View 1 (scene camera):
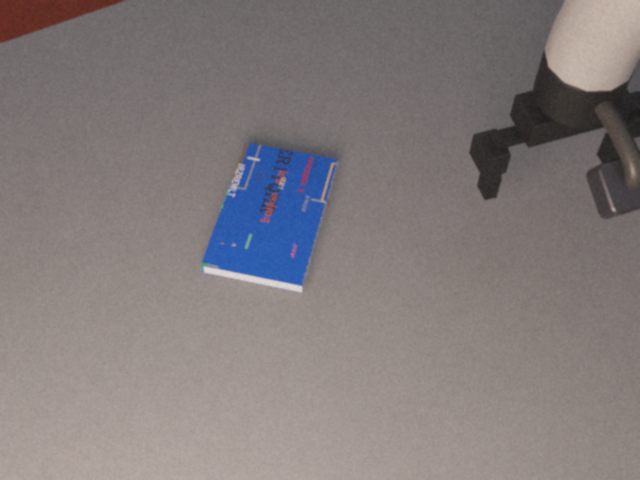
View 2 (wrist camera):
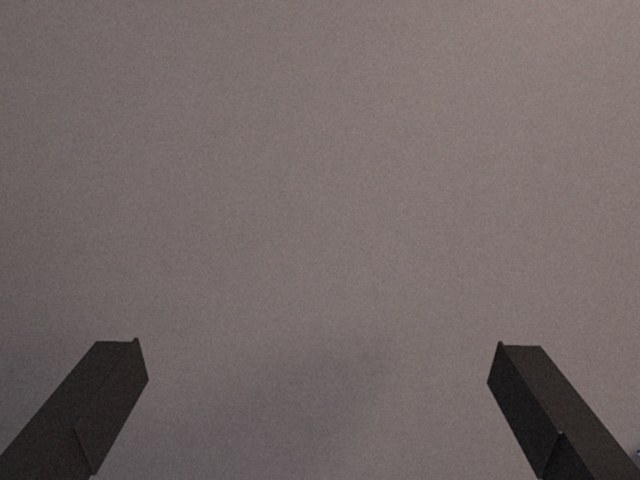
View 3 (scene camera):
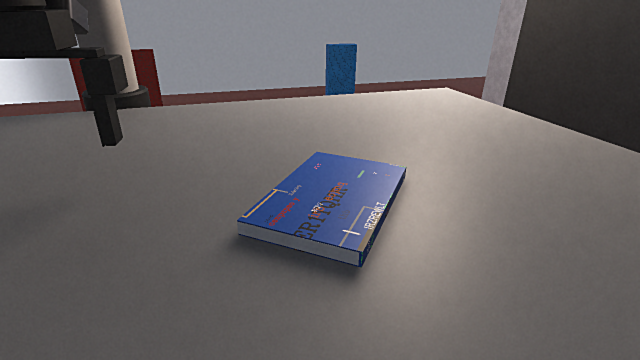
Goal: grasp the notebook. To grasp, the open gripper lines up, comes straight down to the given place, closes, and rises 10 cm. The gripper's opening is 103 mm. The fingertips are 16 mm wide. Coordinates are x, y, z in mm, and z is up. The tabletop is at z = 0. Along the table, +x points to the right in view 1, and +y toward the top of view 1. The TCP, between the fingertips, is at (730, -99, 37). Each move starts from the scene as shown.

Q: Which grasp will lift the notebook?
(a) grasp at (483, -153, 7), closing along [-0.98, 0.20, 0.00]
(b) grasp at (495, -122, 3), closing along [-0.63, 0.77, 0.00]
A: (a)

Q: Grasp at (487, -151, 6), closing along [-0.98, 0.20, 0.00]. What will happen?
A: It's held firmly, and lifts cleanly.

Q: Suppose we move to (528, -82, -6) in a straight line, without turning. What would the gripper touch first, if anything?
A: The notebook

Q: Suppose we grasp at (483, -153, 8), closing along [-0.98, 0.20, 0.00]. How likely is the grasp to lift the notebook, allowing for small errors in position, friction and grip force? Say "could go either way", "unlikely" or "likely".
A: likely

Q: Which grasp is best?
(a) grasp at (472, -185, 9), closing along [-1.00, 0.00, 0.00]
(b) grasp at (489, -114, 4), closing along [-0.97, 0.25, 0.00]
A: (b)
